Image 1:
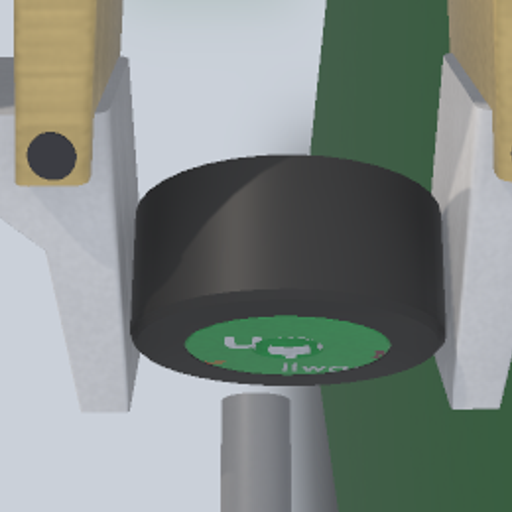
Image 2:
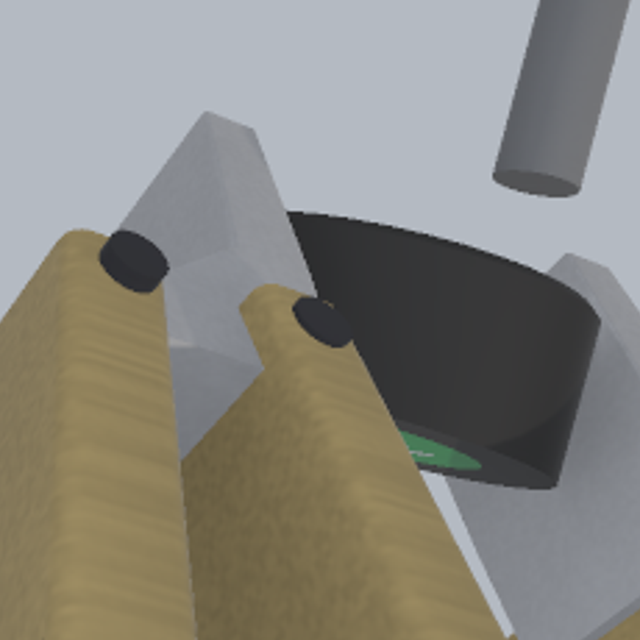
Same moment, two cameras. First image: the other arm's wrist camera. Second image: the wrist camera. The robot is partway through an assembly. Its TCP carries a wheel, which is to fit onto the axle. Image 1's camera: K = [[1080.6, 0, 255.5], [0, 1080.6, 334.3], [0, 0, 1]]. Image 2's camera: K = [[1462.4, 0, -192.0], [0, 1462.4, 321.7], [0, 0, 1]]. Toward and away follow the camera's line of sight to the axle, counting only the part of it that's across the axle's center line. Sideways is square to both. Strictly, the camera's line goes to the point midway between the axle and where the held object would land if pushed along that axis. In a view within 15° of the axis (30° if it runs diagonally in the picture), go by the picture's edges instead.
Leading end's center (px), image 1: [287, 348]
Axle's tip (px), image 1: [256, 401]
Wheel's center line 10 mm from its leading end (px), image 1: [287, 264]
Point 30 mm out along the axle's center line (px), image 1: [256, 128]
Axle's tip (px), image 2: [535, 184]
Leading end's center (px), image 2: [390, 272]
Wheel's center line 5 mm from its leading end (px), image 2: [375, 324]
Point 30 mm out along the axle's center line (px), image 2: [444, 526]
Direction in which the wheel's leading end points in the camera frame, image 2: [0.30, -0.95, 0.08]
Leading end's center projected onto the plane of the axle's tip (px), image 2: [414, 181]
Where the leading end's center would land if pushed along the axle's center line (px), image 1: [288, 425]
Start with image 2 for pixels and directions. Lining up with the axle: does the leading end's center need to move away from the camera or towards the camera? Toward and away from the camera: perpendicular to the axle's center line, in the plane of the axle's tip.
Towards
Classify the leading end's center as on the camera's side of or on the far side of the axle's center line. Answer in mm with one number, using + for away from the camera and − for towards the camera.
6.4
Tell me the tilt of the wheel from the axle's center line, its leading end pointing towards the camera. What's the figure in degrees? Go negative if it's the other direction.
0
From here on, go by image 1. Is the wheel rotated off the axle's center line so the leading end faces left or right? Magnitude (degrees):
1° left
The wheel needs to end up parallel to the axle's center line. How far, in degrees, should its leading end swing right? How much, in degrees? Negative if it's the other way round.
1
